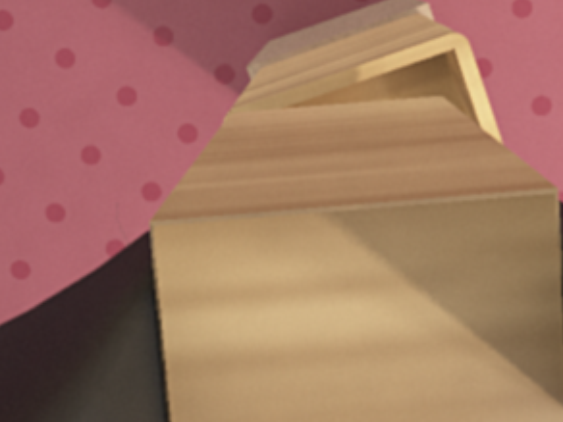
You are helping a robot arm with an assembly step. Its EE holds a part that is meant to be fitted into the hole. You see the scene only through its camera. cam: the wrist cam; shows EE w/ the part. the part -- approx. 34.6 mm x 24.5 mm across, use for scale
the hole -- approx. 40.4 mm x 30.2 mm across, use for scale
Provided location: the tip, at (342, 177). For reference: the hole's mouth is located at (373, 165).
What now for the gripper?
Swing the part's tail end 2° away from the camera, pivoting on its tip. Roll it 15° counterclockwise, as seen from its tail end. Shift the part 5.6 mm right. Then slide it straight in.
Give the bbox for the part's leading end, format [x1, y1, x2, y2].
[231, 95, 451, 257]
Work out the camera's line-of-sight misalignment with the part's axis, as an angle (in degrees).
14°
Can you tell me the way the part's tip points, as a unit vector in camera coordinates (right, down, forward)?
[-0.02, -0.06, 1.00]
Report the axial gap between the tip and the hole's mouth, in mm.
9.3 mm
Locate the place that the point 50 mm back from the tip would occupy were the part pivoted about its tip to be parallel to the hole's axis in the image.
(348, 326)
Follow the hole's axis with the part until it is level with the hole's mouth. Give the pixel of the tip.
(341, 162)
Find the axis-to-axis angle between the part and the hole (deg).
3°
